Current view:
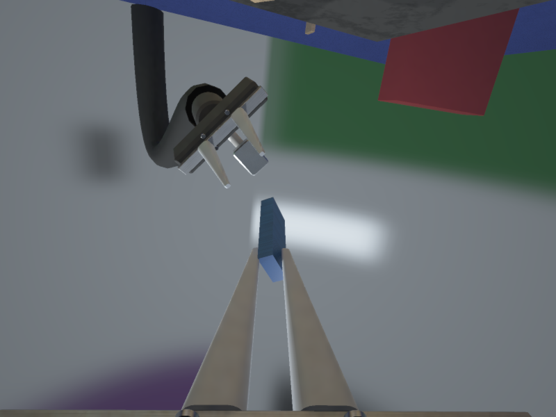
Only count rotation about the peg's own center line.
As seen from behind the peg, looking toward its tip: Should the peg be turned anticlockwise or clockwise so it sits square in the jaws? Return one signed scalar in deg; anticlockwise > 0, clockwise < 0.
-23.9
